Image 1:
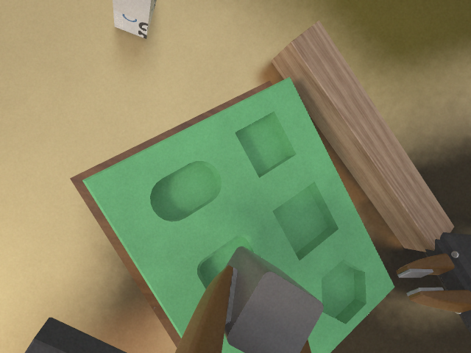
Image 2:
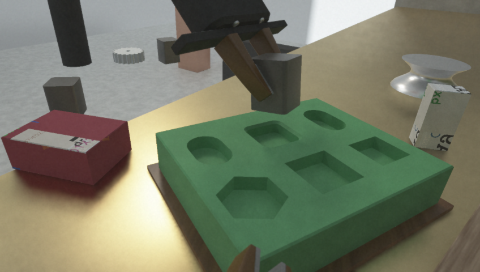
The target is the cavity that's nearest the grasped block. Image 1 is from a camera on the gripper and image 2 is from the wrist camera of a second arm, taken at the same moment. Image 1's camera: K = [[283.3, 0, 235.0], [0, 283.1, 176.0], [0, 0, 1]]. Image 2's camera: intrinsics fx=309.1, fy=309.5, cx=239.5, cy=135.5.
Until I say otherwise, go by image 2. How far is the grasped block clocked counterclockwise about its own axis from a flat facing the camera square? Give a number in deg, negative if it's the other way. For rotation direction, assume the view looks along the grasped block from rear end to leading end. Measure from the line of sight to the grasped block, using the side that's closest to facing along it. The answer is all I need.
-26

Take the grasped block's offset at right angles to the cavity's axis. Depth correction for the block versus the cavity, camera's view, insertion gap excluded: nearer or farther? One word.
nearer

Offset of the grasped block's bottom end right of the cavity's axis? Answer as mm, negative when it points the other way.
0.4

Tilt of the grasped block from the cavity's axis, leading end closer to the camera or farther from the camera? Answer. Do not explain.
Closer

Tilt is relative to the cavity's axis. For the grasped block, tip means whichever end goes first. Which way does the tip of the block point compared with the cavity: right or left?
Right

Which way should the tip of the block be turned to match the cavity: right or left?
Left

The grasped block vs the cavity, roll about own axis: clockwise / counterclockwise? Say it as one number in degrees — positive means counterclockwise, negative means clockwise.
27
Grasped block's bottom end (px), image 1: (247, 284)
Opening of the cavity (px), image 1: (235, 274)
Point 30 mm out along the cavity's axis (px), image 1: (260, 291)
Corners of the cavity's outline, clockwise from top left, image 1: (197, 267), (245, 234), (270, 280), (226, 316)
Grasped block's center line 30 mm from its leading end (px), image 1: (271, 314)
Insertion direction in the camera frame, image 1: [-0.36, 0.07, 0.93]
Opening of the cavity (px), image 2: (272, 132)
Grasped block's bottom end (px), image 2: (275, 106)
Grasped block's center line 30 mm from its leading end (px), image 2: (276, 65)
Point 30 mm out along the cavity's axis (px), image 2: (276, 95)
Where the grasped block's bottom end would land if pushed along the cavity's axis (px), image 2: (273, 131)
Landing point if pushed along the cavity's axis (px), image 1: (232, 273)

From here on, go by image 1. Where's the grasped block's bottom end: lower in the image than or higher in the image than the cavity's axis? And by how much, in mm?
Higher, 0.7 mm

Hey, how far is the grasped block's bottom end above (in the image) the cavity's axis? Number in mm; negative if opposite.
0.7

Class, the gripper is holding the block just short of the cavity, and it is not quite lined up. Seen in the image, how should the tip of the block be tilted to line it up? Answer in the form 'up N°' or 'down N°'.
down 5°

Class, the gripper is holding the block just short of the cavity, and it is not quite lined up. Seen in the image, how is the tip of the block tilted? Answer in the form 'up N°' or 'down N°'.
up 5°
